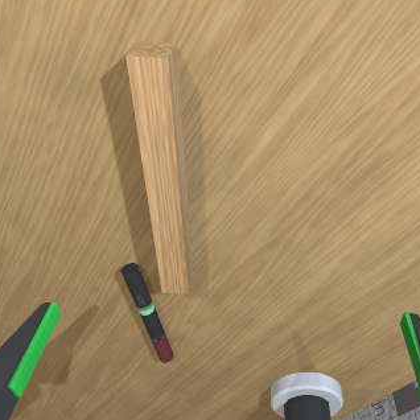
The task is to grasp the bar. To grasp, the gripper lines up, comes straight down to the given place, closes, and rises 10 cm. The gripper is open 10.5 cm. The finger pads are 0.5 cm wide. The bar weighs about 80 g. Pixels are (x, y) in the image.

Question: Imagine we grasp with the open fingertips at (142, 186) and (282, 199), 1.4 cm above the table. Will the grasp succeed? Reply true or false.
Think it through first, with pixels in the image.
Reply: Way in: clear.
The fingers overlap it by 1.5 cm from their tips.
Width at the pads: 2.3 cm
Once gripped, the pads press on it head-on.
Weight: about 80 g
Center of mass: (167, 190), 0.1 cm horizontally from the middle of where it's gripped
The pads can hold that.
Answer: true
